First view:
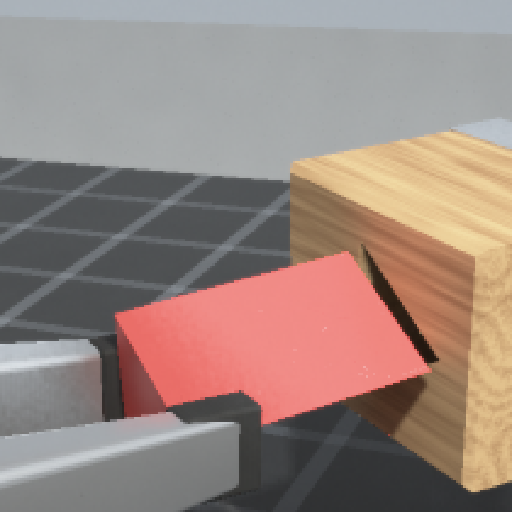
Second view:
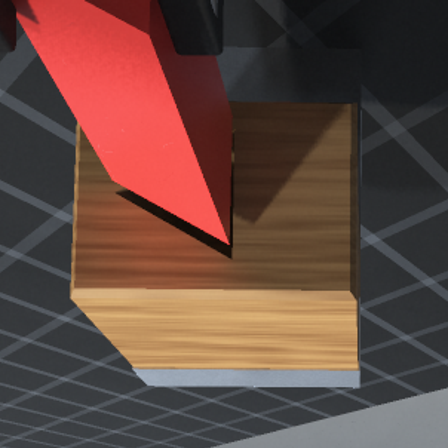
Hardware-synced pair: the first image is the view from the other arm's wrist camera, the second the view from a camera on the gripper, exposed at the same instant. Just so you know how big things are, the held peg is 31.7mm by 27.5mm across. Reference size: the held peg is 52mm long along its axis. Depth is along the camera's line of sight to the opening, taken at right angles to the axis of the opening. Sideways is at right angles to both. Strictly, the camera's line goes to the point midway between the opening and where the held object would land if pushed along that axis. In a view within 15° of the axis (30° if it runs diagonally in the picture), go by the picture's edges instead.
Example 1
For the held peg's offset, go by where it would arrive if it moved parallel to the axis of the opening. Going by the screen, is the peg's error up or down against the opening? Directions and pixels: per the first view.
The error is down on the screen.

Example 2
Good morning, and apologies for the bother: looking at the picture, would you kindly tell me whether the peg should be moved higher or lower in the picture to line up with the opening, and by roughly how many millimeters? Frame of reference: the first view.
Higher, by 1.5 mm
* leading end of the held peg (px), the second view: (191, 179)
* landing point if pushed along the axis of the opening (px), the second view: (194, 186)
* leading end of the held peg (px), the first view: (374, 339)
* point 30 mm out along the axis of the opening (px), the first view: (254, 363)

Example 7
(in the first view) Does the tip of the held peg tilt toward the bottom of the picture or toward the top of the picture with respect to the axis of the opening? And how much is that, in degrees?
up, 2 degrees

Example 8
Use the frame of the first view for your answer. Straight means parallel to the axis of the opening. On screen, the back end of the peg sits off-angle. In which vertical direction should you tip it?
Up
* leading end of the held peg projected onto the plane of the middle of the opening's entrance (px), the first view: (384, 336)
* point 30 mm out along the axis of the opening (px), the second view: (152, 89)
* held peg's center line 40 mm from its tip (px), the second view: (123, 14)

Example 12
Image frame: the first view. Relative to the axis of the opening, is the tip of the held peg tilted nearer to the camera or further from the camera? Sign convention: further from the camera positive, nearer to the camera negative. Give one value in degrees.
1
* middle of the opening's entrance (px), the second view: (193, 193)
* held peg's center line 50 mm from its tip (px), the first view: (153, 406)
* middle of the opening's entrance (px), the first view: (384, 329)

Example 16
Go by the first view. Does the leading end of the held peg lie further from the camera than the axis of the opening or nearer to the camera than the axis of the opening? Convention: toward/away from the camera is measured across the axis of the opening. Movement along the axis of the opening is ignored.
further

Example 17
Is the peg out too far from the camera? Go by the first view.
Yes

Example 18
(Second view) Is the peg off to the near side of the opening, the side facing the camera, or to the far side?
far

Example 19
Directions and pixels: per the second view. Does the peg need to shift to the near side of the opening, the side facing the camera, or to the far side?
near

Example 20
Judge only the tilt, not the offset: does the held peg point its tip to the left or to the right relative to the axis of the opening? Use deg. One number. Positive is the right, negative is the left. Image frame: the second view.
1
